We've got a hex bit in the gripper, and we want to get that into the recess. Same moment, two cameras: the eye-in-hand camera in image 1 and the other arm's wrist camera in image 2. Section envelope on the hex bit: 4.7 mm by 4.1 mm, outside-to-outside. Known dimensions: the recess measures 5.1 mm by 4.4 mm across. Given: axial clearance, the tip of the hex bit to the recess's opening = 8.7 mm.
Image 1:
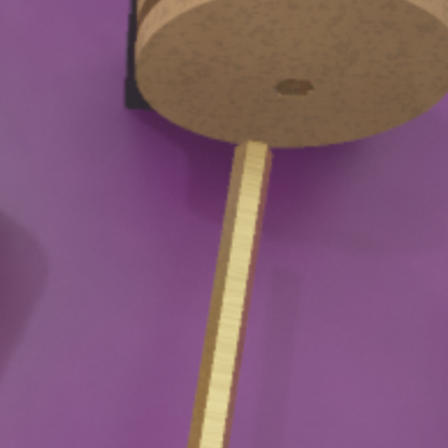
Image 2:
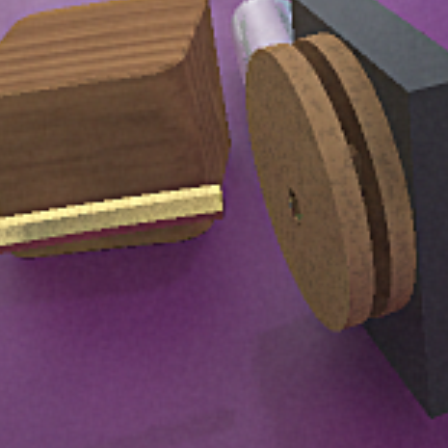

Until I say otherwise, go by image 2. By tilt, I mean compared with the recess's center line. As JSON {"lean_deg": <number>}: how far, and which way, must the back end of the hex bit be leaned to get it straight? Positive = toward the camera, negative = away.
{"lean_deg": 4.3}

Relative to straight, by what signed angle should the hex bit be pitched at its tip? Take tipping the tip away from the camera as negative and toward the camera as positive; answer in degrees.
-4.3°

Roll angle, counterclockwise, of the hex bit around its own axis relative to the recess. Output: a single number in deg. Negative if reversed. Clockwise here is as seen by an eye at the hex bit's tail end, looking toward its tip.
-1.8

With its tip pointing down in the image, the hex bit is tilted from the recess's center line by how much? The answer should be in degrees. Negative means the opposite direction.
9.2

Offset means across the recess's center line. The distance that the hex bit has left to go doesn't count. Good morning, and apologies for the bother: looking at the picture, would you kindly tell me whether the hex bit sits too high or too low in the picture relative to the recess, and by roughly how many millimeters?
Too high, by 3.5 mm

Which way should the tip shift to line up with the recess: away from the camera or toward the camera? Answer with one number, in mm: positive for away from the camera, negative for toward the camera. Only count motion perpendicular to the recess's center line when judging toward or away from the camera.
-3.9
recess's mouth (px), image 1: x=294, y=88
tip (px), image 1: x=254, y=148
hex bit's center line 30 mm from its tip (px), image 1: x=218, y=381
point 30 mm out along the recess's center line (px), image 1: x=292, y=322
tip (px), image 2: x=222, y=201
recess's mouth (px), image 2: x=294, y=206
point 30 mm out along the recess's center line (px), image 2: x=81, y=275
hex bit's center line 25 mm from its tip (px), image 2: x=42, y=229
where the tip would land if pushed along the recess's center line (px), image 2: x=281, y=183
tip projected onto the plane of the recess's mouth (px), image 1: x=255, y=81

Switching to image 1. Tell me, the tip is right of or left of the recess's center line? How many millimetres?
left, 4.8 mm

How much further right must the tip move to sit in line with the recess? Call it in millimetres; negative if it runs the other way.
4.8

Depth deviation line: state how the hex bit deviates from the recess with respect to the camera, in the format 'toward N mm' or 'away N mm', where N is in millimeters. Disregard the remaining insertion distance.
toward 2.0 mm

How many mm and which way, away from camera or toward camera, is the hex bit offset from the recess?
2.0 mm toward the camera.
